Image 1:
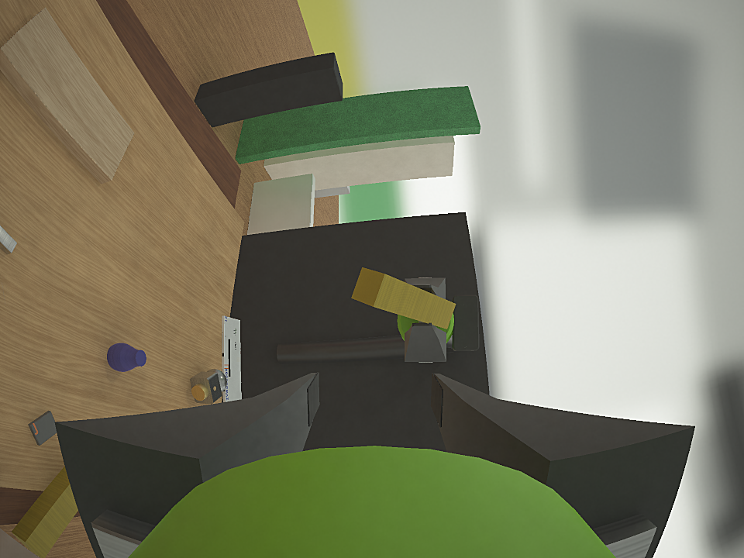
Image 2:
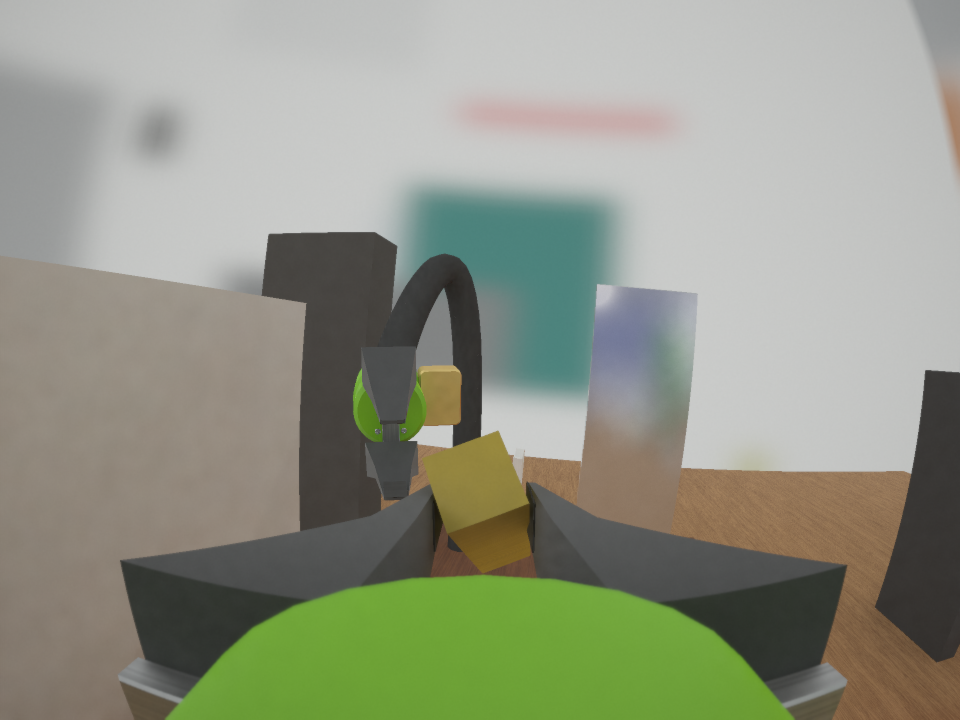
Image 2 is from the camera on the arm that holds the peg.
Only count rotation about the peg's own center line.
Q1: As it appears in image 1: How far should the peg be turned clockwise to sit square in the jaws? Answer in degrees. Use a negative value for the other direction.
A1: -20

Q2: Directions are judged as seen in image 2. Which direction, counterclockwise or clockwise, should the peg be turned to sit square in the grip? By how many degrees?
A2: clockwise, 20°

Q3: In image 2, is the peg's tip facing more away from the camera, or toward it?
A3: away
